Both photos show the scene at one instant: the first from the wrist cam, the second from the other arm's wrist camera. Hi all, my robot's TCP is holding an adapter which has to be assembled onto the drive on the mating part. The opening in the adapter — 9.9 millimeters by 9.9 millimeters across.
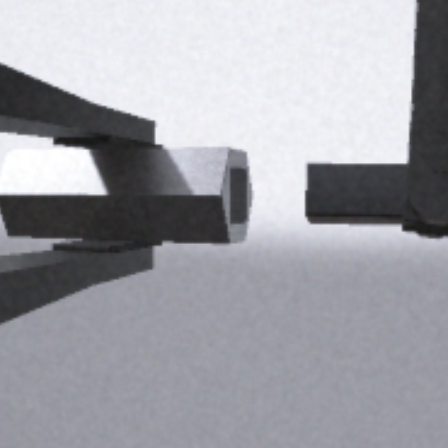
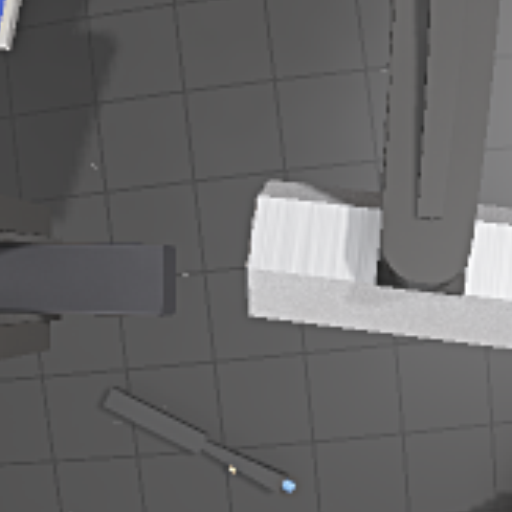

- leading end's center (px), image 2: x=257, y=246
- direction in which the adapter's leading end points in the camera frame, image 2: [-0.98, -0.12, 0.17]
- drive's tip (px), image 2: x=169, y=280
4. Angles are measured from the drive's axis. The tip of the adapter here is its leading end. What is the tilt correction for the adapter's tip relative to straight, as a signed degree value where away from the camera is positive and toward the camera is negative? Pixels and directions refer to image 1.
+6°
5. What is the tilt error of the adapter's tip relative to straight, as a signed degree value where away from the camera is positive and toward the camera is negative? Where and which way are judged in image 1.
-6°
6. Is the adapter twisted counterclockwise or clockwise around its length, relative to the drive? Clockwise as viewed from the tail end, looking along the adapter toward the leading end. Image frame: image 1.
clockwise
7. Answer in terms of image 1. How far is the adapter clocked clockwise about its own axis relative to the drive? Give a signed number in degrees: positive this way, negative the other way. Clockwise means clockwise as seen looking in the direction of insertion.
11
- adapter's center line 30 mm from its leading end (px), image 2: x=477, y=273
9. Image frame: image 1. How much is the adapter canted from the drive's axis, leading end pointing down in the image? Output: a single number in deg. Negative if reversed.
0
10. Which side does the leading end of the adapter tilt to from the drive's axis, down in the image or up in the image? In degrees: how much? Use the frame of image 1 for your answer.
0°
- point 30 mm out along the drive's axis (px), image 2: x=392, y=284
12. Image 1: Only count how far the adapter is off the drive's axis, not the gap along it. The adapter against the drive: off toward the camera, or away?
toward the camera
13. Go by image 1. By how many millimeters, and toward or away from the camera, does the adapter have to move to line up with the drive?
5 mm away from the camera.
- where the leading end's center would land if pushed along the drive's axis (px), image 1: x=305, y=196
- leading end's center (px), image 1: x=238, y=195
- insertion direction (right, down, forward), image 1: [0.99, 0.02, -0.16]
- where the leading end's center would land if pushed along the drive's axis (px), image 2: x=172, y=245
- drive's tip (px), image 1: x=308, y=194
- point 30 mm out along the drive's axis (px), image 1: x=147, y=192
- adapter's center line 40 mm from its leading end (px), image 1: x=42, y=194
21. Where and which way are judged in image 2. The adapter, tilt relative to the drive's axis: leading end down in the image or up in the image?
up
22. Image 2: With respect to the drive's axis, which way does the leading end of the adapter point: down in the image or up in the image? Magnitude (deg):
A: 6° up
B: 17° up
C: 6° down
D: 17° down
A
